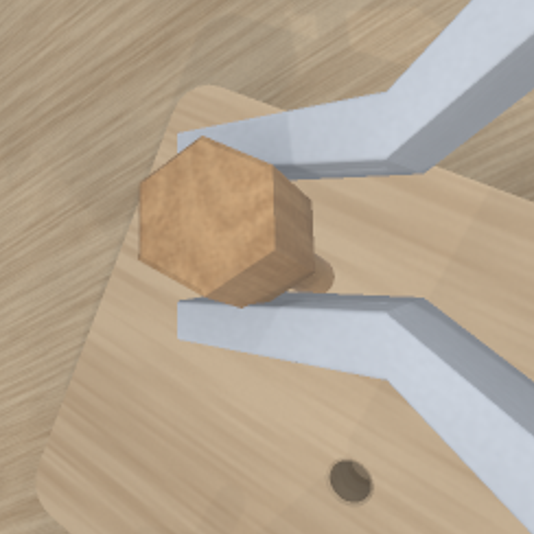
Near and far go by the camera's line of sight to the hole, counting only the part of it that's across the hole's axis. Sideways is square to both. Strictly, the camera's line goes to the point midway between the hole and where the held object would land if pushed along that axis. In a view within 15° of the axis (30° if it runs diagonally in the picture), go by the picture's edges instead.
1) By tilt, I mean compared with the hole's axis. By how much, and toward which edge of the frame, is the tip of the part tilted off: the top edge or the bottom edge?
6° toward the bottom edge

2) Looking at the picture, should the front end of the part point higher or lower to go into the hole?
higher

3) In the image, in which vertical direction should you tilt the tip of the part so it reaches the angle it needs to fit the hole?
Up

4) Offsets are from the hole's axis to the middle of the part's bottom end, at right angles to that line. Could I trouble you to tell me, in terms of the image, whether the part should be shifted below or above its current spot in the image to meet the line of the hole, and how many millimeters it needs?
Below, 27.4 mm

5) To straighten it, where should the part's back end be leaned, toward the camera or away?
It should be leaned away from the camera.

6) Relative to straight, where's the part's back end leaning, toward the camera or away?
It's leaning toward the camera.

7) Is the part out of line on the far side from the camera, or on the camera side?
On the camera side, 21.1 mm.

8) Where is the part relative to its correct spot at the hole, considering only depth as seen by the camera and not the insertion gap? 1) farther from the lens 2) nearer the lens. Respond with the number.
2

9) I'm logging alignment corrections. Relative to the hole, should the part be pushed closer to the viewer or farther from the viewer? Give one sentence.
It should be pushed farther from the viewer.
